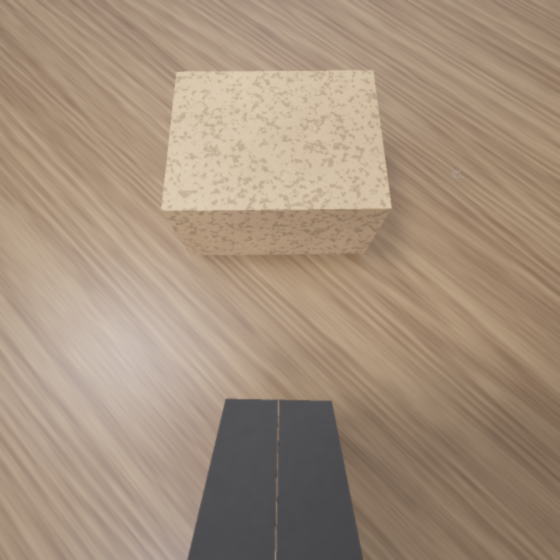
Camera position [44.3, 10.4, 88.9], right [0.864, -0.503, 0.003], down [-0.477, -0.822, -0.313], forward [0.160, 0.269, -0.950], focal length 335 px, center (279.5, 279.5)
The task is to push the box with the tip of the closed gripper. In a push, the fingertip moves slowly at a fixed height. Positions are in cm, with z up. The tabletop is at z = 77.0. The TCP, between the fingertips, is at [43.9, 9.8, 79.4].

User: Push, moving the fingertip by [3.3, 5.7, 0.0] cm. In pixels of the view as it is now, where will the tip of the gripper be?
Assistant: [278, 199]

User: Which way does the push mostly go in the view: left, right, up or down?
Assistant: up

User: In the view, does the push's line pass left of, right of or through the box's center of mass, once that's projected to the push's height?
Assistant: Through it

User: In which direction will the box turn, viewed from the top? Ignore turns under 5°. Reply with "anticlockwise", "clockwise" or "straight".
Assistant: straight

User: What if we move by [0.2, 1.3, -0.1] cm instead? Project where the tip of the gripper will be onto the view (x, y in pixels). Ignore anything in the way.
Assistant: [261, 371]
